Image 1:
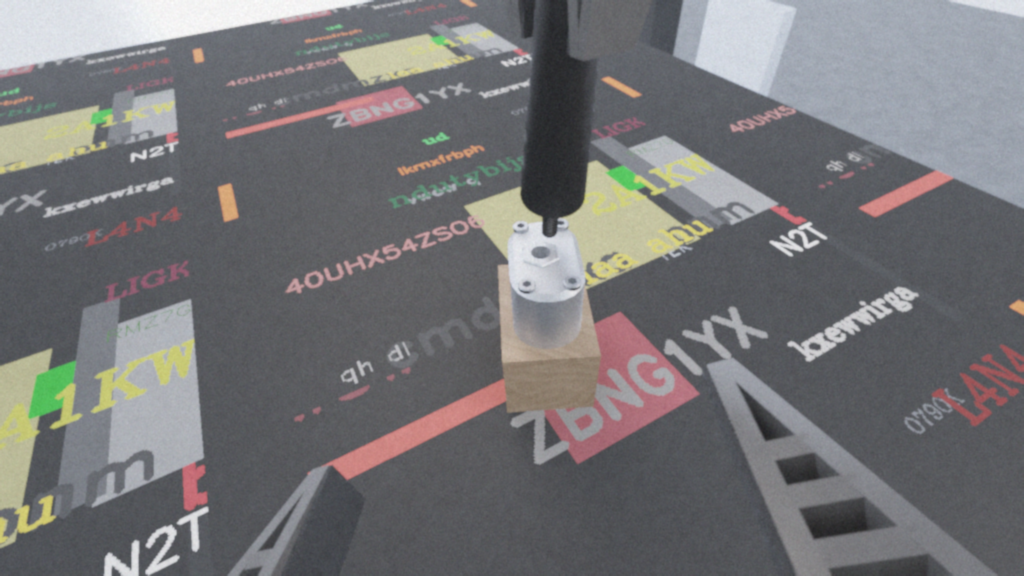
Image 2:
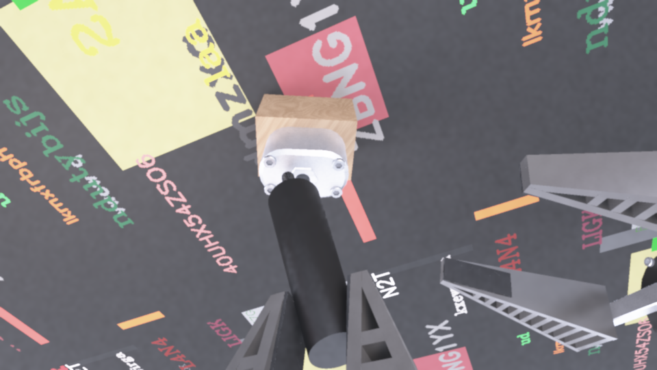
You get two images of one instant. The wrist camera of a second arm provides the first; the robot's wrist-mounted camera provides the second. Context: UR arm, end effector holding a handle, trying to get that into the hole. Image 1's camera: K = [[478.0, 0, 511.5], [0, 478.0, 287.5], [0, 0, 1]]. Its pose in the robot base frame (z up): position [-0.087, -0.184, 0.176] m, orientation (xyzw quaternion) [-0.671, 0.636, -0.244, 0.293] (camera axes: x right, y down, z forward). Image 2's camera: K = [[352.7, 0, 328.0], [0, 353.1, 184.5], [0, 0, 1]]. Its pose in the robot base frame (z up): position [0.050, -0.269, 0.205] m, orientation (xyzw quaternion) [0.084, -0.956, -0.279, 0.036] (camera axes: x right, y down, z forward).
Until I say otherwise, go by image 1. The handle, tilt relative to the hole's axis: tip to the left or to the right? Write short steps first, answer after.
Tip at [549, 232]
50 mm back along its center line: [559, 116]
If it were straight, that would be at [551, 96]
The difference has a component of 8.1 px to the right
At about 3.55 px/mm, that's 8.1 / 3.55 = 2.3 mm
Its back end leans asin(2.3 / 50) = 3° that way, so its tip points to the left
Answer: left
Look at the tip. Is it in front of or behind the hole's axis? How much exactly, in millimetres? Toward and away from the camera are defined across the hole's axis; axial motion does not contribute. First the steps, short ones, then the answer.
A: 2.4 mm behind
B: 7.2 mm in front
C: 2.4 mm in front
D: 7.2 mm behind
Image 1: tip at [549, 232], hole at [540, 252]
Image 2: tip at [287, 176], hole at [302, 180]
Let g be the gap along the axis, d the offset away from image 1's camera, and s the offset to the right in image 1
s ≈ 3.0 mm
In image 1 it looks 7.3 mm out along the axis: 0.75 g + 0.66 d - 0.01 s = 7.3
In image 2 it looks -7.0 mm across the axis (right is positive): -1.0 d + 0.06 s = -7.0
Solving: g = 3.5 mm, d = 7.2 mm
Answer: D
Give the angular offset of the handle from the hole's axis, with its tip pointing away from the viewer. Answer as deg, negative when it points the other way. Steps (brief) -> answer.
Tip at [549, 232]
50 mm back along its center line: [559, 116]
If it were straight, that would be at [551, 96]
The difference has a component of 16.3 px toward the viewer
At about 1.57 px/mm, that's 16.3 / 1.57 = 10.4 mm
Its back end leans asin(10.4 / 50) = 12° that way, so its tip points away from the viewer
Answer: 12
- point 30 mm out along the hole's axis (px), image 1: [540, 180]
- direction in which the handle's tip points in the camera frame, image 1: [0.01, 0.54, 0.84]
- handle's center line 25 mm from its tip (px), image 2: [296, 207]
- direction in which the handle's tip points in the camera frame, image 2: [-0.23, -0.52, 0.82]
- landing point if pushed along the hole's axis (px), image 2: [288, 172]
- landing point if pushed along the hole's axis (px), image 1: [549, 239]
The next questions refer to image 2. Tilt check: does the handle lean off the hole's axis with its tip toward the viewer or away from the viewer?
away
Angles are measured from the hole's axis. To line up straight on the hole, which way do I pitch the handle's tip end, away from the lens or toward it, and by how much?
Toward the lens, 2°
